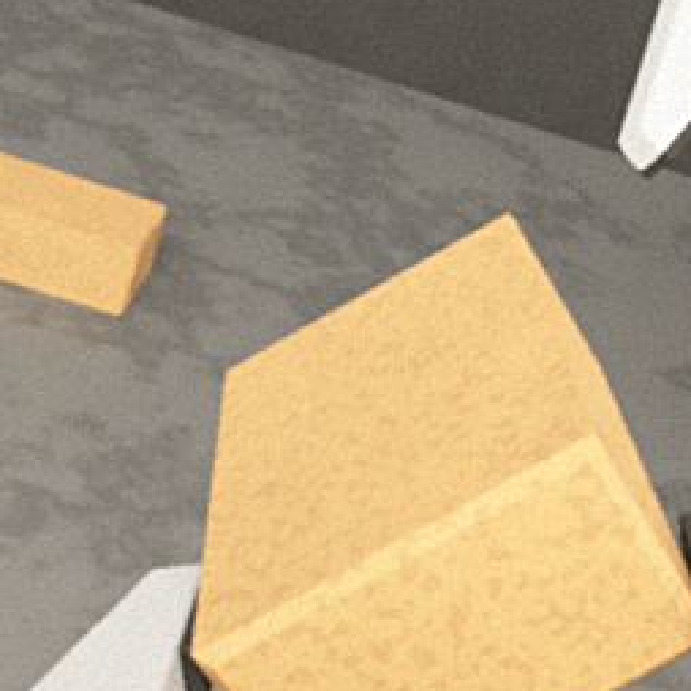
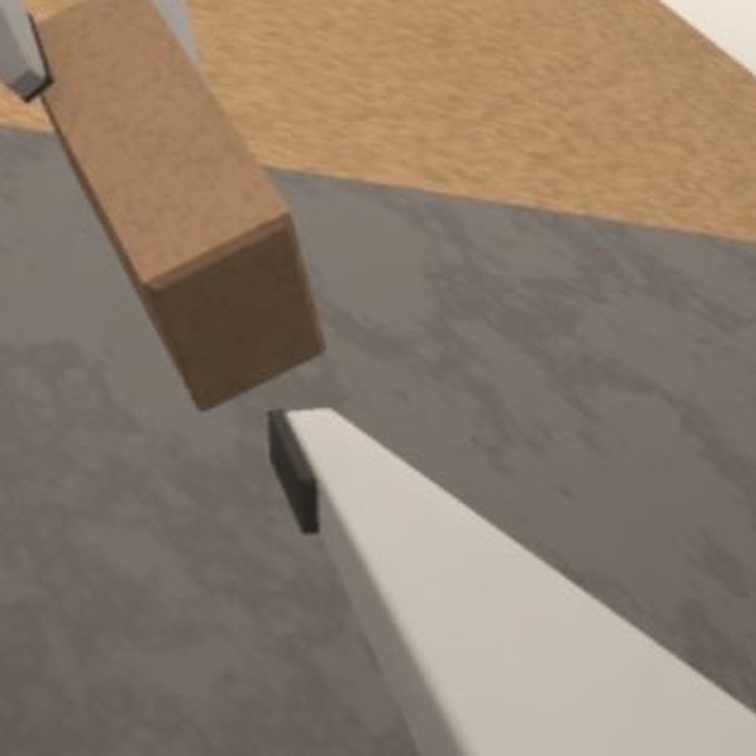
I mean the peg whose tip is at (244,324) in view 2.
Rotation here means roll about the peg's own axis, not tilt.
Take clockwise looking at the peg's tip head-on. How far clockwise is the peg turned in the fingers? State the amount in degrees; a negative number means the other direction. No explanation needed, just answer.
24
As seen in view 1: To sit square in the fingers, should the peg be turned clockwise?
yes
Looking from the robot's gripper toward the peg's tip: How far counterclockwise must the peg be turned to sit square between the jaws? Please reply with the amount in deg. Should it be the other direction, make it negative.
-24
